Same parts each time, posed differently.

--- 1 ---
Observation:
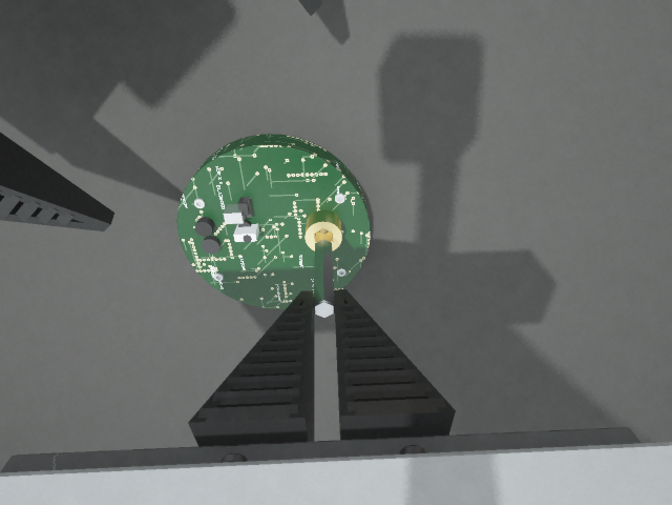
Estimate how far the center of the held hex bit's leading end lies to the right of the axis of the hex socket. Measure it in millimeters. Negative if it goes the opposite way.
0

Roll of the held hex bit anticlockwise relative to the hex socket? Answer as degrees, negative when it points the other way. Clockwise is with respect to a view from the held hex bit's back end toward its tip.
0

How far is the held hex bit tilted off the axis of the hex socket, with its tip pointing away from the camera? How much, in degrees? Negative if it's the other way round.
0

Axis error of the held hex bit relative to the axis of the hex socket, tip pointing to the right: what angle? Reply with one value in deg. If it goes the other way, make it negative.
0

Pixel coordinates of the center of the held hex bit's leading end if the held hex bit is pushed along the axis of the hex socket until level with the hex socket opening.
(323, 237)

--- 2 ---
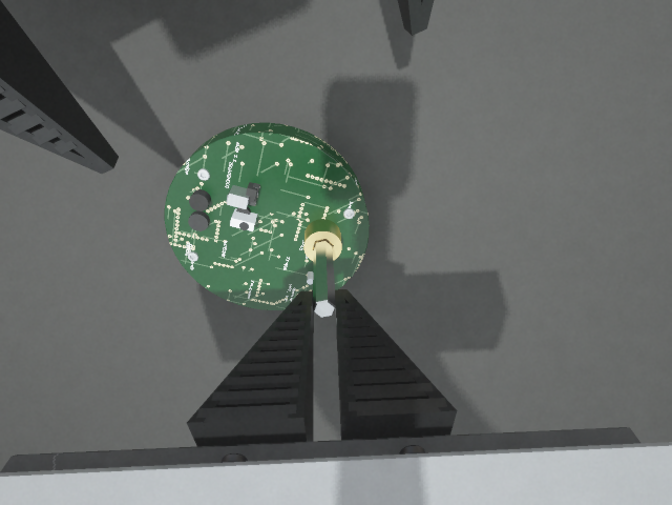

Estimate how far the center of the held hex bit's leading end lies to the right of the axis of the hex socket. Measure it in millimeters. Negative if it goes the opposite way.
0

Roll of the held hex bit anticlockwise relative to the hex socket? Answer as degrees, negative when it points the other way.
0

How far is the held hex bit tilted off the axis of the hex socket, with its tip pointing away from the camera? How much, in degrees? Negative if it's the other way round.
0

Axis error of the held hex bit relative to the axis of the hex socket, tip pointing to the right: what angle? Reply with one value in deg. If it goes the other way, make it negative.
0

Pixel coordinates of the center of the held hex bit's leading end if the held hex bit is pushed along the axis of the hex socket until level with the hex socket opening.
(322, 247)

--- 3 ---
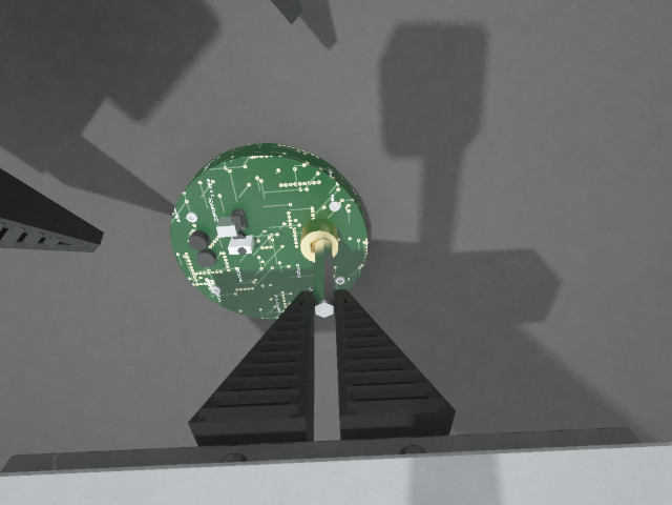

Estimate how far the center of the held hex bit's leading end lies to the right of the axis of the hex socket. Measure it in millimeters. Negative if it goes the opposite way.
2

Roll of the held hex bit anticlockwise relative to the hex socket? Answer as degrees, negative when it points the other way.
-4

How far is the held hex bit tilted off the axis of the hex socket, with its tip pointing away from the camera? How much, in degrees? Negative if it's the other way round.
0

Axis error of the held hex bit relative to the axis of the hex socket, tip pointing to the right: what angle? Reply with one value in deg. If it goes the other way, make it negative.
1

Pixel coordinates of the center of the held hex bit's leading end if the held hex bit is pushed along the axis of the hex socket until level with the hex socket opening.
(323, 244)

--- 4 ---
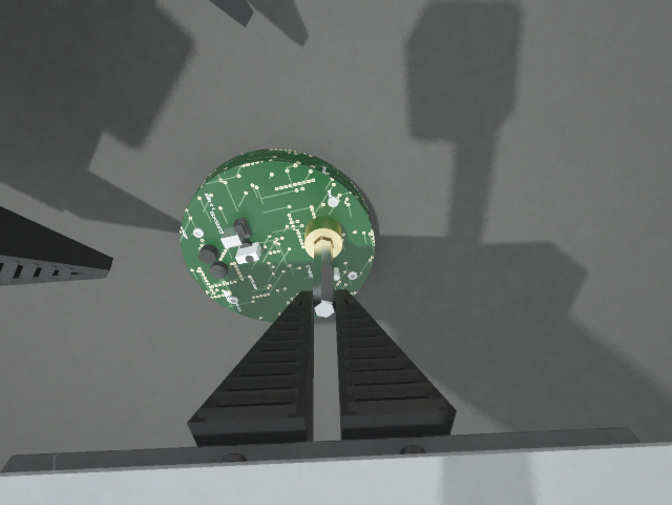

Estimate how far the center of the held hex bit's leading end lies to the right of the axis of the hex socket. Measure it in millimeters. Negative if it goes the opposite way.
0

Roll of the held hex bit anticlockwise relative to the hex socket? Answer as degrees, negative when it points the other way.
0

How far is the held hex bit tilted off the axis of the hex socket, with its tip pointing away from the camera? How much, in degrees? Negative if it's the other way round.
0

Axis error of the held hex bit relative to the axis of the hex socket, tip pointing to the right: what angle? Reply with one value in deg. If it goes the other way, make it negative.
0

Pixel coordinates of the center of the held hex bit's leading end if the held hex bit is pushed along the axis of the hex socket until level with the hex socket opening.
(323, 244)

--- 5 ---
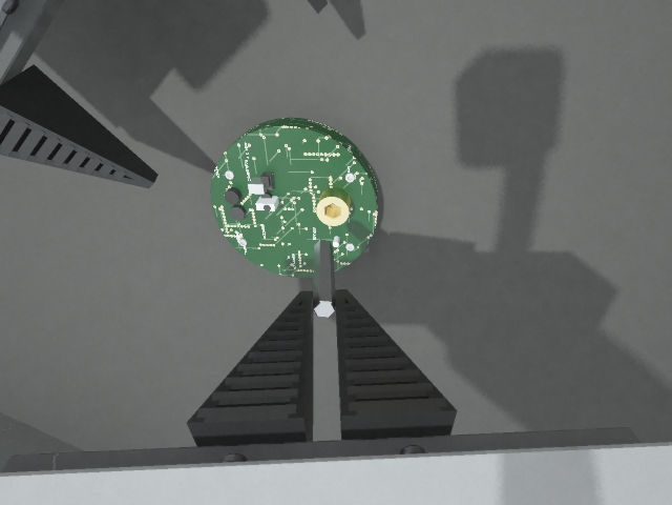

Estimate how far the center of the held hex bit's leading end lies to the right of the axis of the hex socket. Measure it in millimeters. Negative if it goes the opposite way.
0

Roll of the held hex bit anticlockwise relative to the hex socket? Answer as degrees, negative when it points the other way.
20

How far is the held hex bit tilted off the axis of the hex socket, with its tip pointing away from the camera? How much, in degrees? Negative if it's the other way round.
2

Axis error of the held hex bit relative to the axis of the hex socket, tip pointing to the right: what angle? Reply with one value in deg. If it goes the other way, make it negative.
-8

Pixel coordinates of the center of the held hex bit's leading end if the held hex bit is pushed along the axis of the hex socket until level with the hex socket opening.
(332, 211)

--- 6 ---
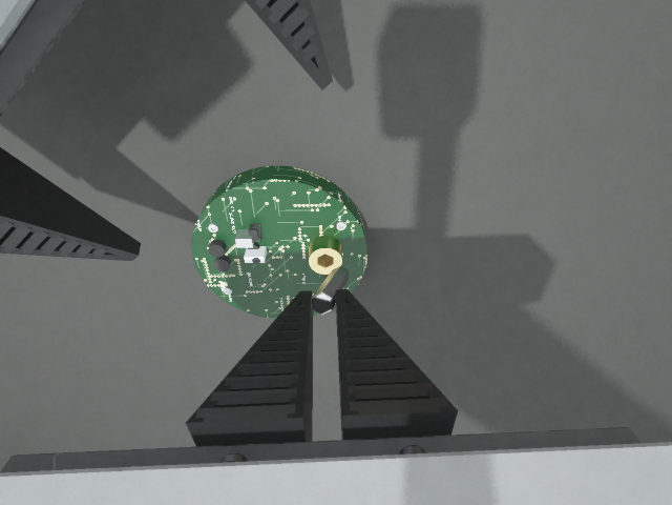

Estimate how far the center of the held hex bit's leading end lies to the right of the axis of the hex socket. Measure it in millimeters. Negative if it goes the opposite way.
7

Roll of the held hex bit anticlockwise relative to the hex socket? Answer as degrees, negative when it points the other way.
1

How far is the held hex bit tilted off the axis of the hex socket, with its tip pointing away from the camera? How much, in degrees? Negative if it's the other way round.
25

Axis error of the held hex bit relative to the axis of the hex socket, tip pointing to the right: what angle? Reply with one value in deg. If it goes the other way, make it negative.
11

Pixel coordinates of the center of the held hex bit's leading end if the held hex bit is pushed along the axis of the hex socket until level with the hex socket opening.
(339, 250)

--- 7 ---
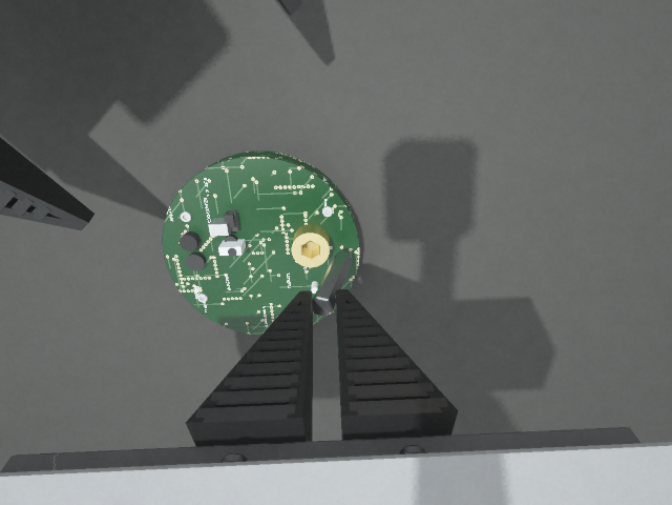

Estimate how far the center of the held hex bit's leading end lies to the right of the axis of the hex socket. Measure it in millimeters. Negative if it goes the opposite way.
13

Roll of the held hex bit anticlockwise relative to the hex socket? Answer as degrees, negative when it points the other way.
22

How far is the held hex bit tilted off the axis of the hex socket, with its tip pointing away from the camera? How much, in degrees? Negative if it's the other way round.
0

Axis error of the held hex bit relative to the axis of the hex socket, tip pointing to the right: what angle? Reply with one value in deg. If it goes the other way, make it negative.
13

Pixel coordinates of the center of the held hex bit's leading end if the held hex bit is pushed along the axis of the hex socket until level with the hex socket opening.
(342, 257)

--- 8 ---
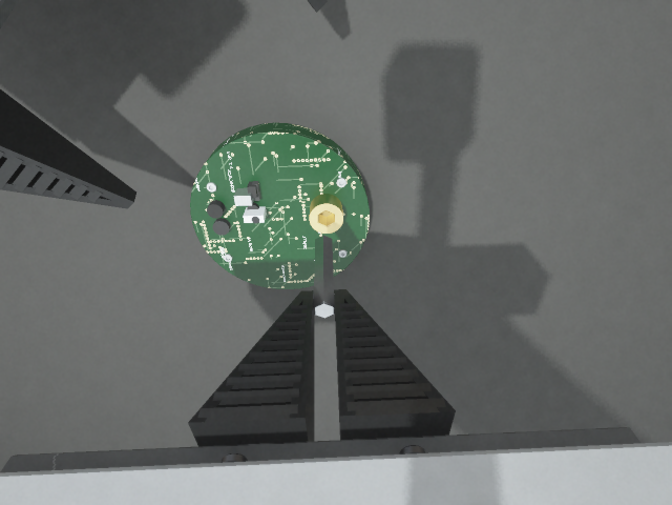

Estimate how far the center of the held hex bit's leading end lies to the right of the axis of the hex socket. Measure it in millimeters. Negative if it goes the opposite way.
-1

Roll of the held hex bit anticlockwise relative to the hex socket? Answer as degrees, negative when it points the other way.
0

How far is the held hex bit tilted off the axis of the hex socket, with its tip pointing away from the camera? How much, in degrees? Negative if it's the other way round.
-4

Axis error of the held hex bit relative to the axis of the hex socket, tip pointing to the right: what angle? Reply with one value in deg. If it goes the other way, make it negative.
0

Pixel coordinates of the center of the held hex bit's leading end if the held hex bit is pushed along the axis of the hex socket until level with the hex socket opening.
(323, 216)
